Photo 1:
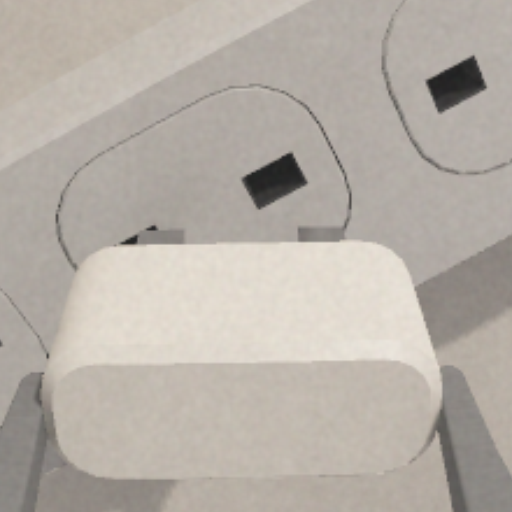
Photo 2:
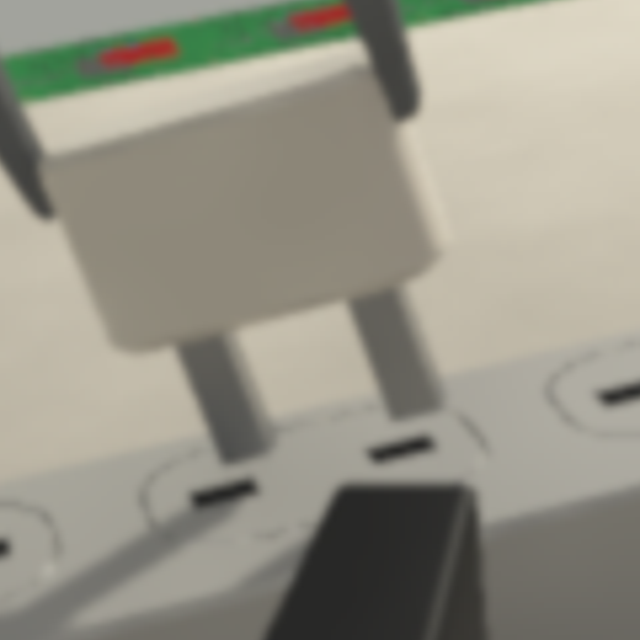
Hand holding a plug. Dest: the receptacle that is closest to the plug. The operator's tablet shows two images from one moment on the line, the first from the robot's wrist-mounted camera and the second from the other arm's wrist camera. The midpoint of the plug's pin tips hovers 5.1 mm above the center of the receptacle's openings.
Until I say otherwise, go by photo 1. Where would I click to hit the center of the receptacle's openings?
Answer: (206, 217)
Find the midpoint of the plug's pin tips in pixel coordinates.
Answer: (241, 239)
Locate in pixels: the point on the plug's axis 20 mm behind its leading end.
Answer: (241, 313)
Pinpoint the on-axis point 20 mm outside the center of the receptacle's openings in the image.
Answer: (229, 290)
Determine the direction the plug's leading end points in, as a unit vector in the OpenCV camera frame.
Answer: [0.00, -0.42, 0.91]
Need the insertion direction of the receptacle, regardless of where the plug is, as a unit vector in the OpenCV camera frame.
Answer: [-0.18, -0.45, 0.88]
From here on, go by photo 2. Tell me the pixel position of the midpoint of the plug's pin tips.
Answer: (335, 434)
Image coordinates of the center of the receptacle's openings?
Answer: (313, 470)
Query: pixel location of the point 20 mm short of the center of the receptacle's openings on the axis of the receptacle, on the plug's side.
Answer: (279, 316)
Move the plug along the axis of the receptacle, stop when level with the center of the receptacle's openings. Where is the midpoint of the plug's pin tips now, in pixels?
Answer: (343, 473)
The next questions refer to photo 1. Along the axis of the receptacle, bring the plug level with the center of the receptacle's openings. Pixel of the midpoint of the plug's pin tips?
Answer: (235, 222)
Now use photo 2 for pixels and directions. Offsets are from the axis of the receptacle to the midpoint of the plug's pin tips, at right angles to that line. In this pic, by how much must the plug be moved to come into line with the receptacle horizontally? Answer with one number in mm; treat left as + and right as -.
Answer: +3 mm
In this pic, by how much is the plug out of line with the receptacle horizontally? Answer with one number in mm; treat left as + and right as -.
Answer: -3 mm
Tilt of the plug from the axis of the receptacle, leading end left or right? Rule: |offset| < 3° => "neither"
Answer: right
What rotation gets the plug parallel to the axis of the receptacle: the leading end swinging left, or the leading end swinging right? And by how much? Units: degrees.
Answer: 9° left
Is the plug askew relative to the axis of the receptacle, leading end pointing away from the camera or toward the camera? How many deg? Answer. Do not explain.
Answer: 6° toward
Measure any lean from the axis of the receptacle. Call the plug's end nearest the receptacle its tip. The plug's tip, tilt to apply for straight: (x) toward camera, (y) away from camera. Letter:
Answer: y
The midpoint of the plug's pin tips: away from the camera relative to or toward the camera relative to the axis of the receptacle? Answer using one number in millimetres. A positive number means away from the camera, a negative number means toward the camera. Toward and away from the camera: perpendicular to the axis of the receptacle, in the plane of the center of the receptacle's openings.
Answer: -3
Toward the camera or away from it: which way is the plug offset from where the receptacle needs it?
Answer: Toward
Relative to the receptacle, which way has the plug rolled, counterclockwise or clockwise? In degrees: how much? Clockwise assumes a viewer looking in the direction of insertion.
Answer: 26° clockwise
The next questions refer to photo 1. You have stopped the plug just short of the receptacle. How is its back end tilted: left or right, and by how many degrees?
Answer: Left, 9°
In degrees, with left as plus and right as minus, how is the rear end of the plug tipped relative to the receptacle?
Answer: +9°
